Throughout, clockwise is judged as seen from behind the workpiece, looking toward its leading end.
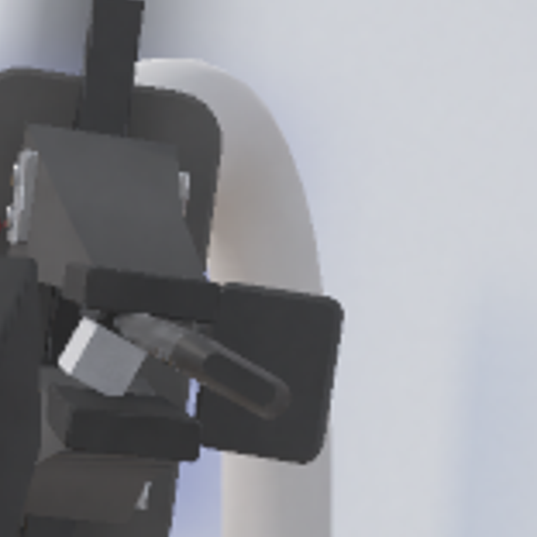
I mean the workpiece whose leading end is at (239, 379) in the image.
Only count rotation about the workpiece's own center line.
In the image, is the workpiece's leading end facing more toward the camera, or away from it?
Toward
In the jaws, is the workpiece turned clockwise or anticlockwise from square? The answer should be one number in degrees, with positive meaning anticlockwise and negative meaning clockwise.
23
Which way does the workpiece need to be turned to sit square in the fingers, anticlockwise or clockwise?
Clockwise
